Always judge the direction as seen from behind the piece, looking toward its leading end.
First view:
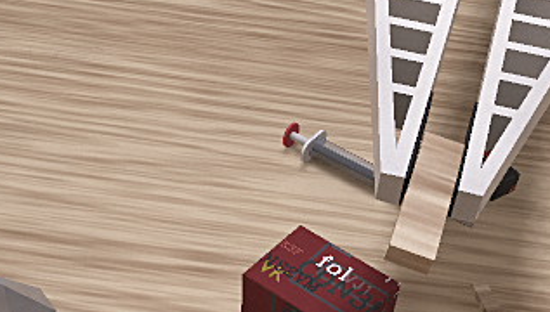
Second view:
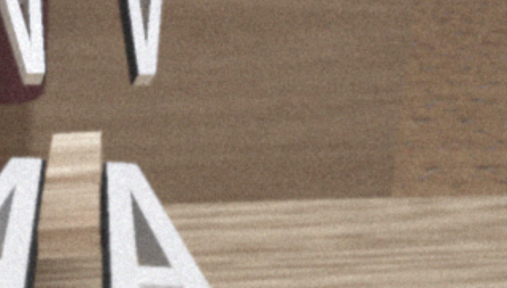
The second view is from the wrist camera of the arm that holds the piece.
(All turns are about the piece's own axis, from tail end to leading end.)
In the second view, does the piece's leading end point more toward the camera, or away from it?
Away
